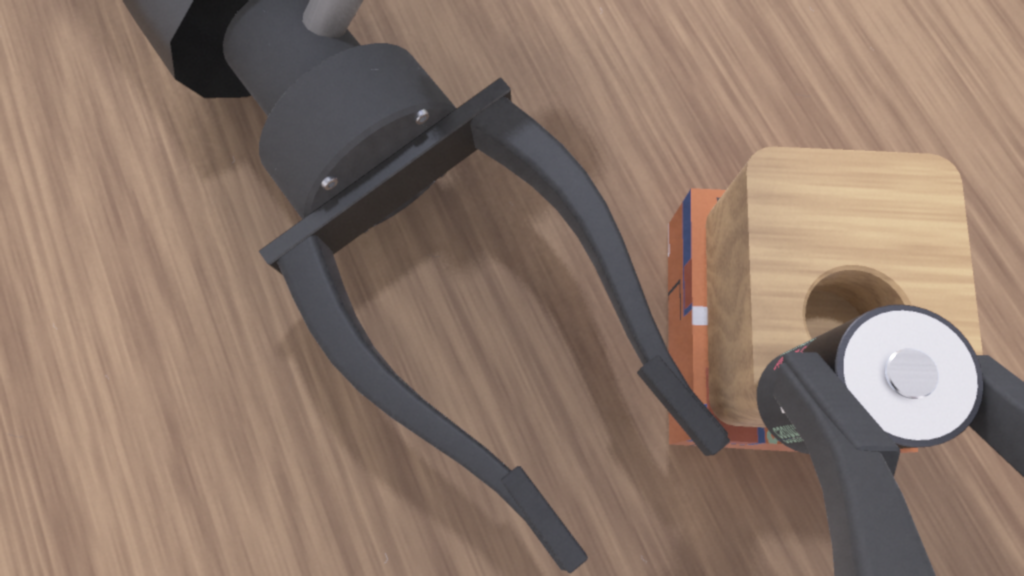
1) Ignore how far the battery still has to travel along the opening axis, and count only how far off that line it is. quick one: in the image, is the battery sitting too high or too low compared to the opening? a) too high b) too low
b

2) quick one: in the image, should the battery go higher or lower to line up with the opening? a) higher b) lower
a

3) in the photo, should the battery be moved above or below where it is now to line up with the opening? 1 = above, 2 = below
1

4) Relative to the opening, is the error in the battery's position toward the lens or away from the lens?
Toward the lens

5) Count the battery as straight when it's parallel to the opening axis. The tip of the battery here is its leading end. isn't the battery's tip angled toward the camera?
no
